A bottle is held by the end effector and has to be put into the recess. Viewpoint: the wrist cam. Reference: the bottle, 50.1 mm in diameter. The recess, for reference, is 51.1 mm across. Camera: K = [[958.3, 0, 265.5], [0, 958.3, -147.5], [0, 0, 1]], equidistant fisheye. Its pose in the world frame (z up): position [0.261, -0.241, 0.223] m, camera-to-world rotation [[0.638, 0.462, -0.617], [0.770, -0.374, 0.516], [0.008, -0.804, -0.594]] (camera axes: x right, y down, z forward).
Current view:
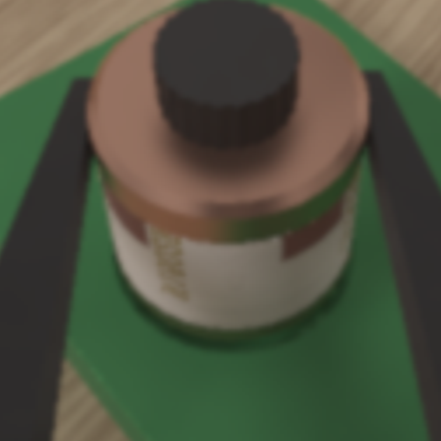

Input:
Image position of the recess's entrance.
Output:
[233, 245]
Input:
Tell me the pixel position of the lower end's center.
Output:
[233, 241]
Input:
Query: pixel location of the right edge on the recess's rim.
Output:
[345, 239]
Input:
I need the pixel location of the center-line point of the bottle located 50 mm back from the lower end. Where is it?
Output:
[227, 103]
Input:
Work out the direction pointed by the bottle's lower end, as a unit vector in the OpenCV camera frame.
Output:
[-0.01, 0.80, 0.60]
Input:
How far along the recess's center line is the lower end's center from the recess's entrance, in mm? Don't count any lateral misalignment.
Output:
8.1 mm
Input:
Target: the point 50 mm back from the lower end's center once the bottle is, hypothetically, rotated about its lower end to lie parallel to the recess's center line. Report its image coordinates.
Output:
[228, 101]
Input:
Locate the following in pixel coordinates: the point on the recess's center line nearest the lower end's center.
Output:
[233, 227]
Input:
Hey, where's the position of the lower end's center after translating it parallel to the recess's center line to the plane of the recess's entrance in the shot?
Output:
[234, 259]
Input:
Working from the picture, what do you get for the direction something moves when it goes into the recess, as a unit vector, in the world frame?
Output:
[0.00, 0.00, -1.00]
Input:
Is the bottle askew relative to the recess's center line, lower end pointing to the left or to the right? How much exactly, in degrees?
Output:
0°
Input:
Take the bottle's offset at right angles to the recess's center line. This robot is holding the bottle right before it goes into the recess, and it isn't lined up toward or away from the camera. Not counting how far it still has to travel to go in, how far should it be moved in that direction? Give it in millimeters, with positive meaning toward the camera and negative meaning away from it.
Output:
-3.8 mm
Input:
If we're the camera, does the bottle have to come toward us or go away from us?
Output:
away from us
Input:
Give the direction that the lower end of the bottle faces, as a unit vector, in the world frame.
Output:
[0.00, 0.01, -1.00]
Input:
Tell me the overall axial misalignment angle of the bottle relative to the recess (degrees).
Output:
0°
